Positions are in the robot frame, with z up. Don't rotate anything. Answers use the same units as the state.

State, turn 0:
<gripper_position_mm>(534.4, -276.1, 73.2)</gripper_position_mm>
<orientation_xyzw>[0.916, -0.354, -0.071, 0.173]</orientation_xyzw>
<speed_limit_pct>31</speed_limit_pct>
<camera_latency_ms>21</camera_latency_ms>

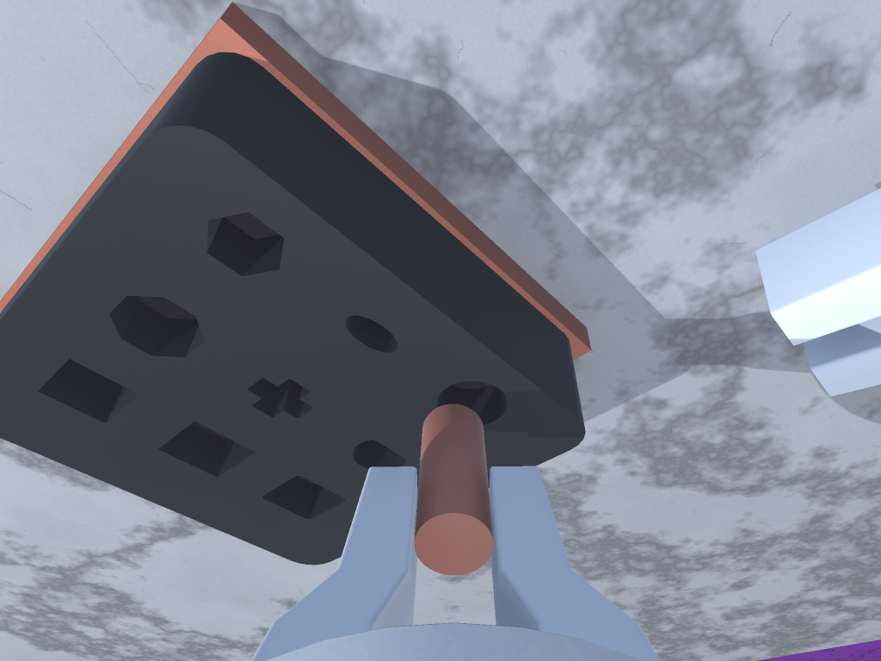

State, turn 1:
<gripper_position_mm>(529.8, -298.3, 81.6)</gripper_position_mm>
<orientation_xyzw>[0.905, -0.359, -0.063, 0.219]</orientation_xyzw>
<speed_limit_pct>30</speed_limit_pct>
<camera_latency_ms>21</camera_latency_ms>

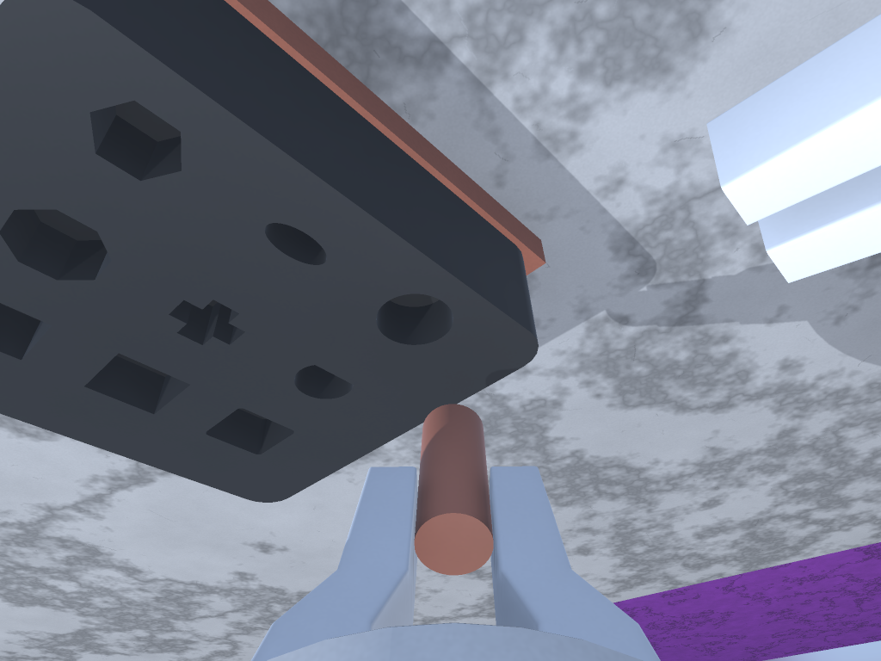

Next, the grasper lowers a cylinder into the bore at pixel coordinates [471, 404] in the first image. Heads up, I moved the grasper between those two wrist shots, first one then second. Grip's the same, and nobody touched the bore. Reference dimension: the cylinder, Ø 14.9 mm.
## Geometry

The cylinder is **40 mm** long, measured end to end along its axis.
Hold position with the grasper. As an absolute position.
(529.8, -298.3, 81.6)
